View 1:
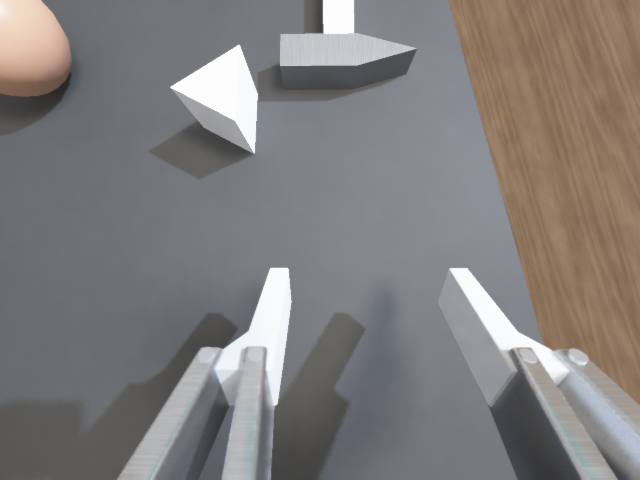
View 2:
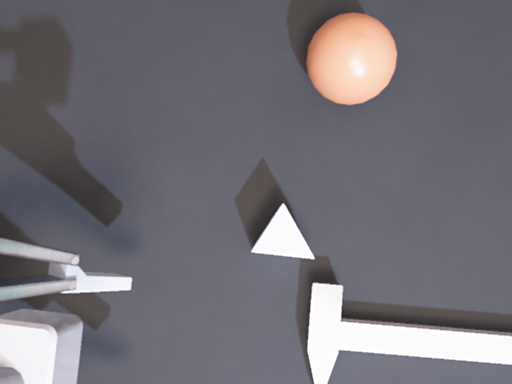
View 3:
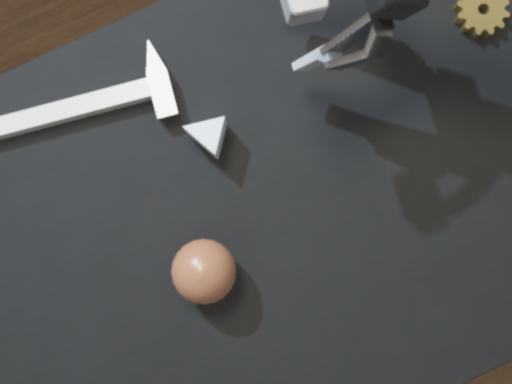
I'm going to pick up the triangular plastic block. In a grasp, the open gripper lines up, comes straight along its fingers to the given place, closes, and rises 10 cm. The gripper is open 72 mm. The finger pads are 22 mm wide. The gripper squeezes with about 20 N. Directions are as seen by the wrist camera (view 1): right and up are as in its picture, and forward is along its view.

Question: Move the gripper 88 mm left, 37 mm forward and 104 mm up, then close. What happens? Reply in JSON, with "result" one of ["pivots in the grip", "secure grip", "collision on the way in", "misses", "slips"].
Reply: {"result": "secure grip"}

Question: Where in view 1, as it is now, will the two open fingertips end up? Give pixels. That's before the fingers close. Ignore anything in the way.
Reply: [152, 105] and [269, 104]

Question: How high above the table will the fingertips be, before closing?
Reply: 26 mm
